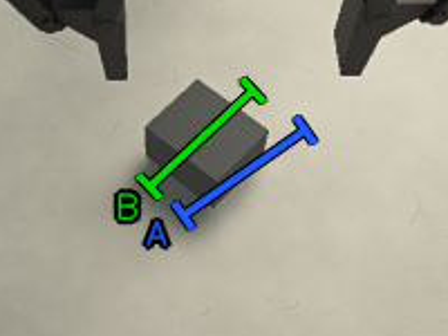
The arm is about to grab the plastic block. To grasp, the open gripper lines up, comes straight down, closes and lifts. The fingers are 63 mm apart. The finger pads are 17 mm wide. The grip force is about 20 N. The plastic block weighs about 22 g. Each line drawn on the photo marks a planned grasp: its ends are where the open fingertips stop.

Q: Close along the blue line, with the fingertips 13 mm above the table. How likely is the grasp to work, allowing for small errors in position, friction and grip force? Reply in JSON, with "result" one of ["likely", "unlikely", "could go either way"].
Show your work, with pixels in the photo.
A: Open fingertips: [183, 215] and [305, 130]
Way in: clear.
The fingers overlap it by 9 mm from their tips.
Width at the pads: 31 mm
Once gripped, the pads press on it about 5° from head-on.
Weight: about 22 g
Center of mass: [205, 143], 17 mm horizontally from the middle of where it's gripped
The pads can hold that.
Answer: {"result": "likely"}
